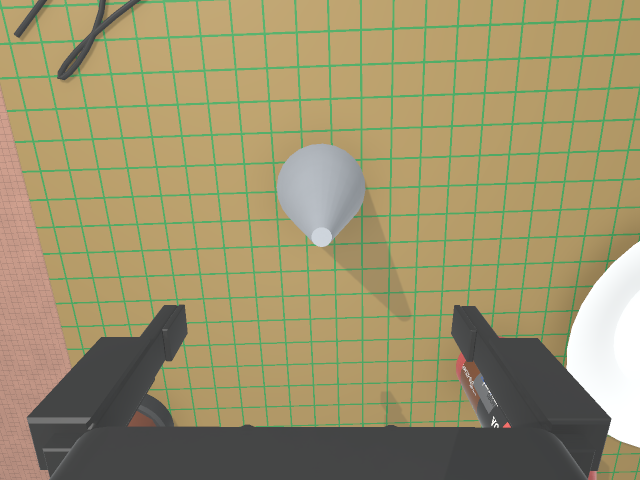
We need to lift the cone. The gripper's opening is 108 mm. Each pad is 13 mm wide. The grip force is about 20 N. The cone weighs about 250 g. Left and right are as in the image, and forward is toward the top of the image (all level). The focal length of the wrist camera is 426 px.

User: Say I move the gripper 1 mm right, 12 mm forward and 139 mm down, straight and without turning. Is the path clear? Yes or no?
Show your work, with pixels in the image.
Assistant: Path of the gripper's tip: [319, 319] to [321, 207]
Height above the table: 222 mm to 83 mm
Nothing is in the way.
Answer: Yes
